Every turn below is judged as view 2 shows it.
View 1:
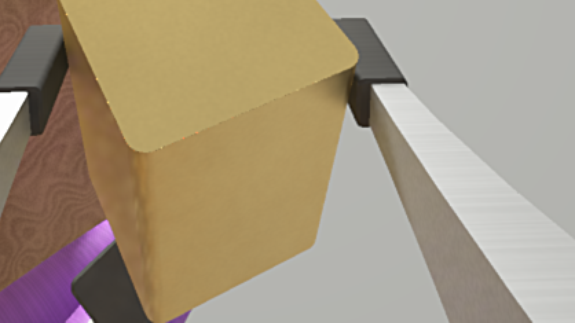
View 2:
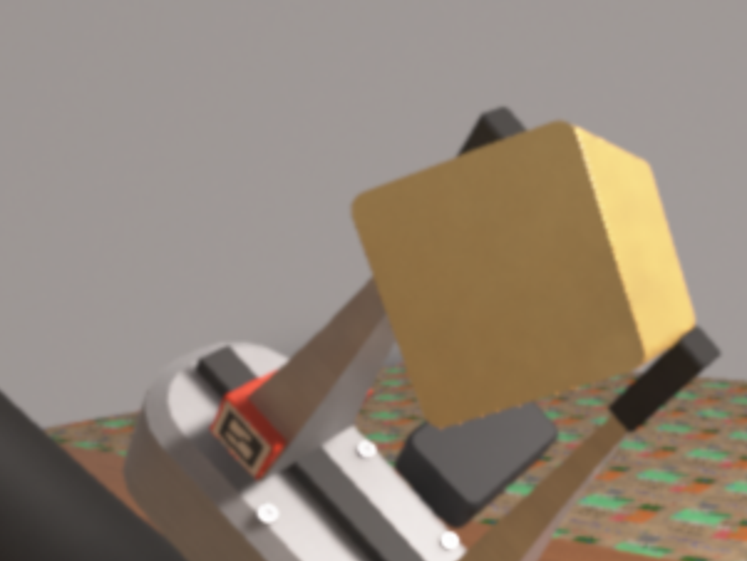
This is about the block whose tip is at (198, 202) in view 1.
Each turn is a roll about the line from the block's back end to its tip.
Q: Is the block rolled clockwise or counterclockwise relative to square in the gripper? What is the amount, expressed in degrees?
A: clockwise, 25°
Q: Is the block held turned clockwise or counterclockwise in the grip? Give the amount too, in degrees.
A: clockwise, 25°
